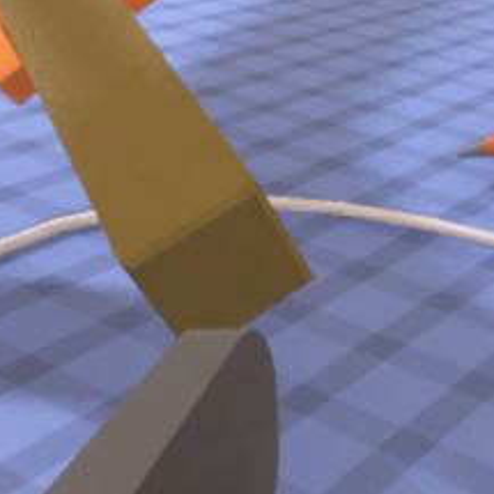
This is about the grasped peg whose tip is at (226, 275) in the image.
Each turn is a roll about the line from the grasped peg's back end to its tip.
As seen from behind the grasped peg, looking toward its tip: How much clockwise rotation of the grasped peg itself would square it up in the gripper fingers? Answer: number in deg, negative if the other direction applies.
10
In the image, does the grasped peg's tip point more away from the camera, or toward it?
toward
